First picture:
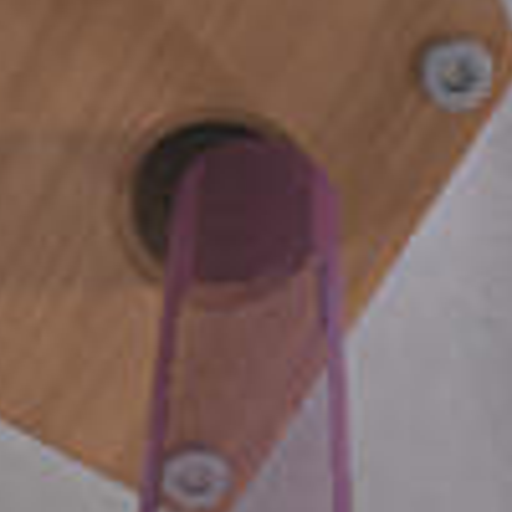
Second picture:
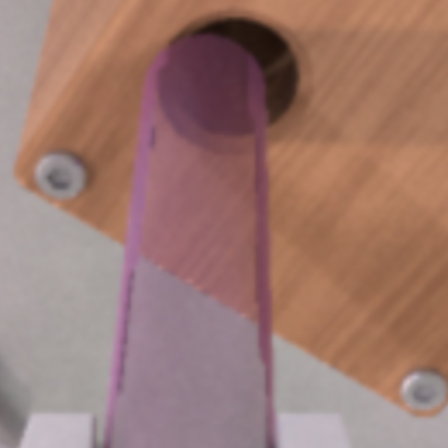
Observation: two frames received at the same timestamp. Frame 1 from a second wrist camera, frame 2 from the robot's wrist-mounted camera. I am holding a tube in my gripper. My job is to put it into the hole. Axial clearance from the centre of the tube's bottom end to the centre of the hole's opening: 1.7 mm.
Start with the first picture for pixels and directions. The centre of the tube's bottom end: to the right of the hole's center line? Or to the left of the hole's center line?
right
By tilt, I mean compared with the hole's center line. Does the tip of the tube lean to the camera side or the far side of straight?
It leans to the camera side, by 3.2°.
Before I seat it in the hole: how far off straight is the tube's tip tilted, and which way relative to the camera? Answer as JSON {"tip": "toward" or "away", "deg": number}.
{"tip": "toward", "deg": 3.2}
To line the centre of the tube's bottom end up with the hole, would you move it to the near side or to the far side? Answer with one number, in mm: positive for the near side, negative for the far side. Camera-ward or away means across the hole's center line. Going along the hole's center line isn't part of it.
-0.5
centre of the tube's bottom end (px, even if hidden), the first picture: (256, 212)
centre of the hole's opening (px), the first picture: (215, 209)
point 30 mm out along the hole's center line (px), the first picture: (207, 320)
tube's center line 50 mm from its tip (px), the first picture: (248, 453)
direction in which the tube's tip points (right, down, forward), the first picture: [-0.04, -0.49, 0.87]
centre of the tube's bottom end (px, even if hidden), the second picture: (204, 91)
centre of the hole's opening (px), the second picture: (235, 84)
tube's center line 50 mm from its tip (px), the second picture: (196, 280)
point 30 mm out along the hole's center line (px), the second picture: (232, 200)
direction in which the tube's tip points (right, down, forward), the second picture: [0.03, -0.59, 0.81]
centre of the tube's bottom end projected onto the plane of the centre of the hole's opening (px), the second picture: (204, 85)
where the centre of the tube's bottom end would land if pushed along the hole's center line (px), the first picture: (256, 206)
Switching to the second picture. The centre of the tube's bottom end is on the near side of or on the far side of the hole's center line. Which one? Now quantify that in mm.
far side, 0.3 mm
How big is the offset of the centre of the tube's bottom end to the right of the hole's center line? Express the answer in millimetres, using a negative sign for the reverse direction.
-3.8
